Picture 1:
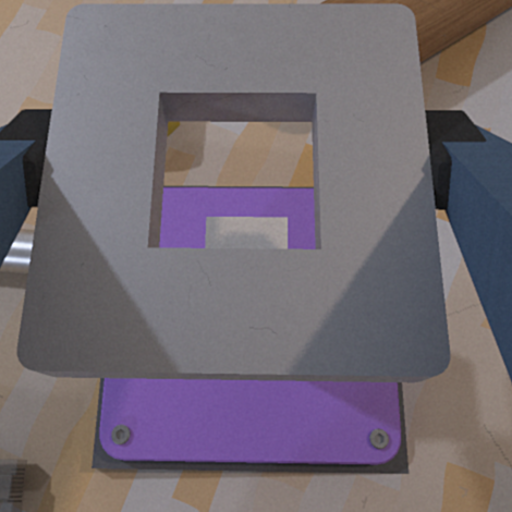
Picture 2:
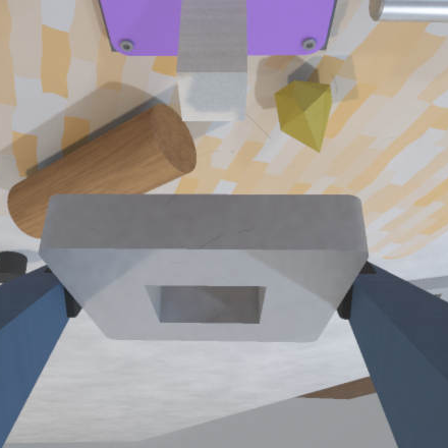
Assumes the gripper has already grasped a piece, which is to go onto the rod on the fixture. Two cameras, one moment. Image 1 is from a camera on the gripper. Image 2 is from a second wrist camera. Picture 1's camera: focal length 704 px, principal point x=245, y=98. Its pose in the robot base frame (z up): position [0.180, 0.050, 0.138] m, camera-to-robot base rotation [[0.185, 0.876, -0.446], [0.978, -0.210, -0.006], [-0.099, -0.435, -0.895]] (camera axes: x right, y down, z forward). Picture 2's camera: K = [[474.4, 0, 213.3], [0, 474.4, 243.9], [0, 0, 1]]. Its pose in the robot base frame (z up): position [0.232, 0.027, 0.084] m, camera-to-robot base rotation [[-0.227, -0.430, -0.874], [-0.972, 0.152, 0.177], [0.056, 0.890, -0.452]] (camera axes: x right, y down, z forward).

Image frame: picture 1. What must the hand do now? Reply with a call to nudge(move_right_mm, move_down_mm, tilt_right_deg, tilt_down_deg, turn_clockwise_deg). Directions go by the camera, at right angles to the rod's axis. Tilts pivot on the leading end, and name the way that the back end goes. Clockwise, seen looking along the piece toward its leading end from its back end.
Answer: nudge(0.2, -1.0, 0, 0, 0)
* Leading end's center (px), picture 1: x=238, y=190
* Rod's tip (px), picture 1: x=246, y=257
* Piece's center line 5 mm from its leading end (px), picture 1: x=237, y=178
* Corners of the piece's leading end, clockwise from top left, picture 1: x=83, y=38, x=401, y=38, x=433, y=383, x=38, y=377
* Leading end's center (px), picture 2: x=208, y=260
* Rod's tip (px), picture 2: x=212, y=98
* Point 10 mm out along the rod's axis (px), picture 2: x=211, y=130
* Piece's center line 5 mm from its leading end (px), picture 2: x=208, y=283
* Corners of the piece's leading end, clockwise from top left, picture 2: x=45, y=192, x=364, y=193, x=312, y=303, x=113, y=301
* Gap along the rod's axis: 44.4 mm
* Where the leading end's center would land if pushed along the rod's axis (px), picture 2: x=213, y=95
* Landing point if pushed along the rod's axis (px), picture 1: x=245, y=262
